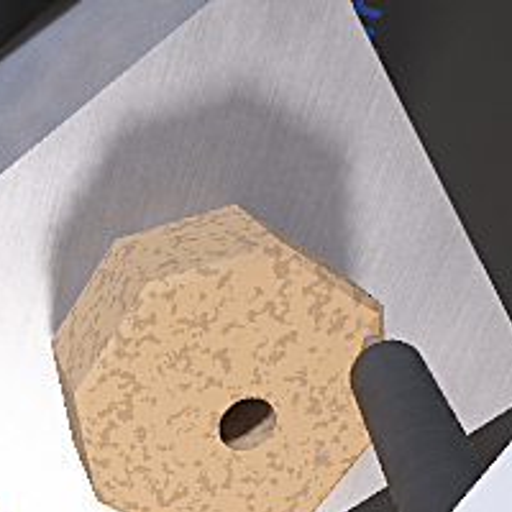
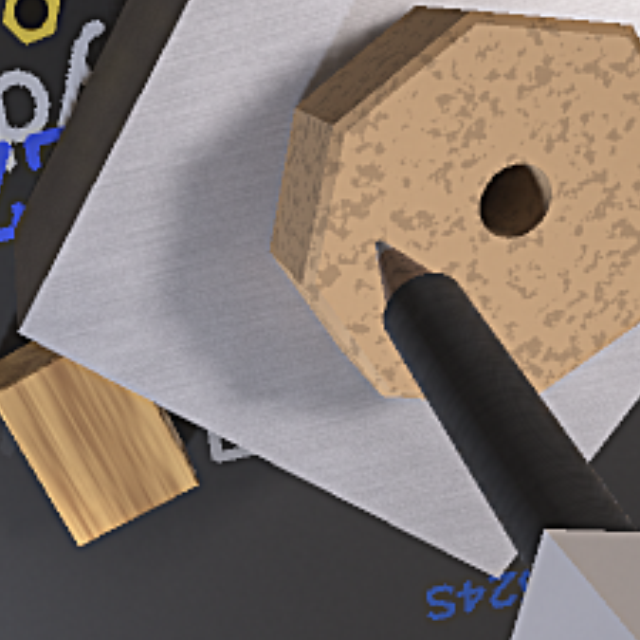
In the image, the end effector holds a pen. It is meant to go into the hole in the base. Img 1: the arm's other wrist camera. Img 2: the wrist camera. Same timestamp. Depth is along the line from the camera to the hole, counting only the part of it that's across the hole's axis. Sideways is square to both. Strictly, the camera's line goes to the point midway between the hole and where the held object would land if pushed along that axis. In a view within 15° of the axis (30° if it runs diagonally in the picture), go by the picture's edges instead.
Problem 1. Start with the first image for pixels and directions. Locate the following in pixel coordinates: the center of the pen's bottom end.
(368,334)
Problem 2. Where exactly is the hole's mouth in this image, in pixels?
(247,424)
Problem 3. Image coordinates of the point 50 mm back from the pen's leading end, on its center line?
(421,447)
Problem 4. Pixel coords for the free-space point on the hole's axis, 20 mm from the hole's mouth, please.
(280,469)
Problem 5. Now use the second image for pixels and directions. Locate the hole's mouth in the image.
(515,201)
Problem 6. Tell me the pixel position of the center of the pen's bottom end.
(378,243)
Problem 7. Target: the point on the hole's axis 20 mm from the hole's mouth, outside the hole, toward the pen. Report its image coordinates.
(564,223)
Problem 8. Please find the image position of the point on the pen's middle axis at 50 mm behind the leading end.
(503,432)
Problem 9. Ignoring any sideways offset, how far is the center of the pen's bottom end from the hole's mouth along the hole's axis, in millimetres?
22 mm
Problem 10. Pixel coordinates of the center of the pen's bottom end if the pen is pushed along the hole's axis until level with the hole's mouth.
(342,216)
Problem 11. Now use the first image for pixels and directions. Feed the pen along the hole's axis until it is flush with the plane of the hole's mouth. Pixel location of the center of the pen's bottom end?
(320,293)
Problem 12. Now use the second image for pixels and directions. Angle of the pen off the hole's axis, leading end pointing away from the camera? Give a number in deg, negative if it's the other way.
-10
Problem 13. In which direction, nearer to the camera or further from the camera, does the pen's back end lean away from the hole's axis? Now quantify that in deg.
Further, 10°
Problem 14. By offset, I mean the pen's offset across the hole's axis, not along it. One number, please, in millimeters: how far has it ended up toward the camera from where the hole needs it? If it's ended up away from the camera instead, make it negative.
+24 mm
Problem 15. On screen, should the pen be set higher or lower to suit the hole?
higher
